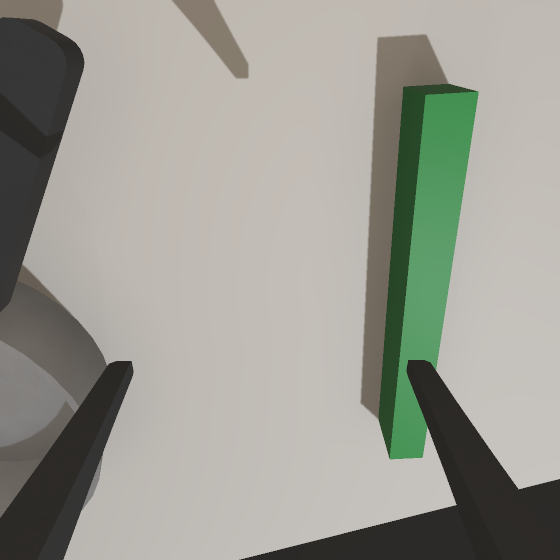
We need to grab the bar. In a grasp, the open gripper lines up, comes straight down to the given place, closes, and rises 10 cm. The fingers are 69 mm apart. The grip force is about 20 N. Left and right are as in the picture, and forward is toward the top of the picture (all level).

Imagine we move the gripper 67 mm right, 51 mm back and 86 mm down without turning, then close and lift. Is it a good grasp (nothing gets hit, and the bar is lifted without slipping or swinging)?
Yes.

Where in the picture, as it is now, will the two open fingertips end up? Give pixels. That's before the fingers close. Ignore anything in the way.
(339, 328) and (481, 328)

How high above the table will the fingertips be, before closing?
16 mm

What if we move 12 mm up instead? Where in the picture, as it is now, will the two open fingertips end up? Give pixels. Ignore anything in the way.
(118, 402) and (423, 400)

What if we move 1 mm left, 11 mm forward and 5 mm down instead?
(126, 320) and (404, 319)

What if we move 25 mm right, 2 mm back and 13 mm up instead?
(229, 410) and (529, 408)

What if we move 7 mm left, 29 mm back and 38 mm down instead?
(157, 361) and (349, 360)
